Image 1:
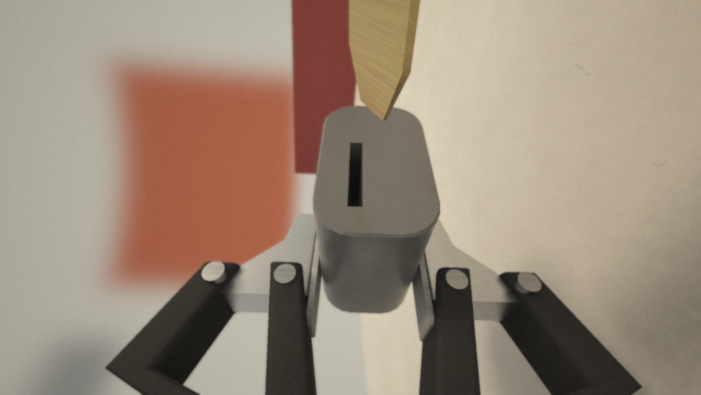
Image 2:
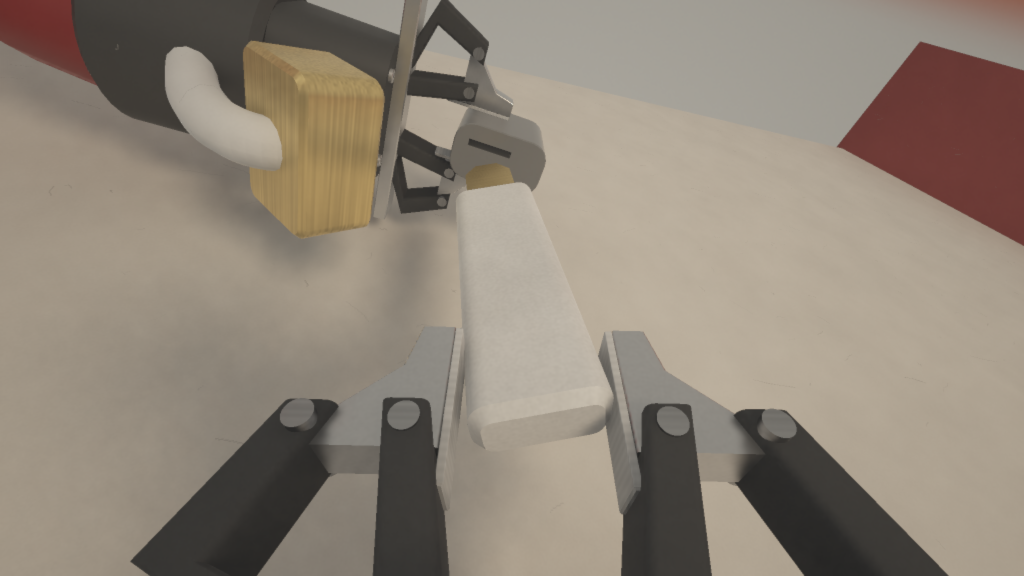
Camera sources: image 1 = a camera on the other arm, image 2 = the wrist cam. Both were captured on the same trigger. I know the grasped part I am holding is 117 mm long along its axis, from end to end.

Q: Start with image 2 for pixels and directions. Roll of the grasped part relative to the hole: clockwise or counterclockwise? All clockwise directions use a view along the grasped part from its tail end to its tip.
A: counterclockwise
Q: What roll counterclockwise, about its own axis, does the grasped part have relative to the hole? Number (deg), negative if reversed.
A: 25
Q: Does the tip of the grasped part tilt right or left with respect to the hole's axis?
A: left
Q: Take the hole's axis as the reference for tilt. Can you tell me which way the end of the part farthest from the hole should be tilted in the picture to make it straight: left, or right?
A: Left
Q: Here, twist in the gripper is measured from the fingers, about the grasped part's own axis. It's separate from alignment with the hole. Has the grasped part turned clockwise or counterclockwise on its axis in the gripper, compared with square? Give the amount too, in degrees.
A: counterclockwise, 8°
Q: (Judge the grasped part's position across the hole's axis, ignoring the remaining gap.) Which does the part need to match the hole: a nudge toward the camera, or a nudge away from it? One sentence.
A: It needs a nudge toward the camera.
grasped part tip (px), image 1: (372, 109)
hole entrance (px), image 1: (355, 171)
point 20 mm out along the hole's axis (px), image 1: (359, 70)
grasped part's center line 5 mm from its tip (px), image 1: (374, 77)
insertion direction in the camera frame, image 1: [-0.02, 0.65, 0.76]
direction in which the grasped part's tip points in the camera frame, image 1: [0.00, 0.75, 0.66]
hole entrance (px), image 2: (489, 148)
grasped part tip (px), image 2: (485, 165)
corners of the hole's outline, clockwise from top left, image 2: (469, 138), (511, 152), (509, 158), (467, 144)
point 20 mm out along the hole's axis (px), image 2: (486, 165)
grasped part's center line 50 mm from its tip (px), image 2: (499, 228)
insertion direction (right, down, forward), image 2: [0.01, -0.58, 0.82]
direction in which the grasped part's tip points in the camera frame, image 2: [-0.13, -0.59, 0.79]
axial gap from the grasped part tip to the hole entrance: 14 mm
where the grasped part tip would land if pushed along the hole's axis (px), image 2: (487, 154)
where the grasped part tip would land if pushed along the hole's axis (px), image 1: (367, 171)
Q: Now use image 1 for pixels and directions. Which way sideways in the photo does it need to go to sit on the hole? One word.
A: left
